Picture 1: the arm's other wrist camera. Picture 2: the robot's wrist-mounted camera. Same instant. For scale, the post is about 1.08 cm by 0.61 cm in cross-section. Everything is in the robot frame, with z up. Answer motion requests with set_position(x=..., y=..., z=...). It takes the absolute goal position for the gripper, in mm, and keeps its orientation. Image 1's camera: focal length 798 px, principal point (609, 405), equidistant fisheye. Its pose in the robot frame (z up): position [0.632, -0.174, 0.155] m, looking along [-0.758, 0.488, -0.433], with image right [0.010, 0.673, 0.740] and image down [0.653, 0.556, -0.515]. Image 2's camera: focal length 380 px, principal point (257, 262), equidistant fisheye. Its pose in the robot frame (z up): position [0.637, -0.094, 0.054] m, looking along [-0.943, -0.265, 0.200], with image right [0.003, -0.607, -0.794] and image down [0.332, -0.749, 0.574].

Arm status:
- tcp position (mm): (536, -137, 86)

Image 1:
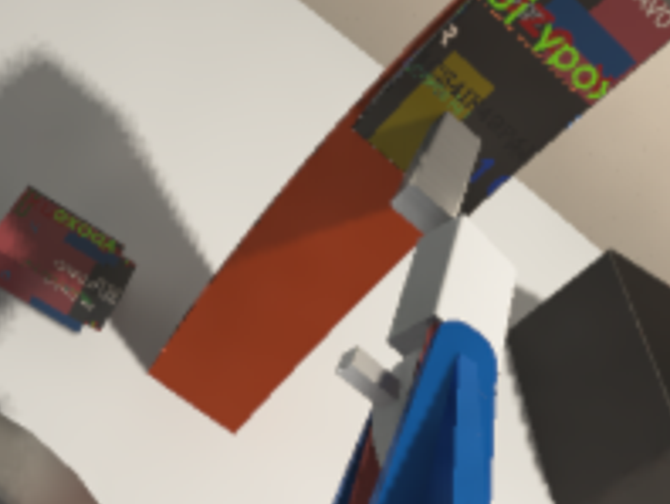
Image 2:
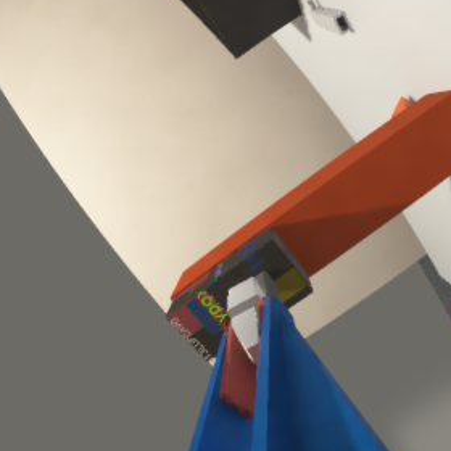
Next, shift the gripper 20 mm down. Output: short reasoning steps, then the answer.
Now at (536, -137, 86)
Move by (0, 0, -20)
x: 536 + 0 = 536
y: -137 + 0 = -137
z: 86 - 20 = 66
=> set_position(x=536, y=-137, z=66)
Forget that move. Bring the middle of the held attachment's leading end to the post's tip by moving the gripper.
set_position(x=534, y=-148, z=86)
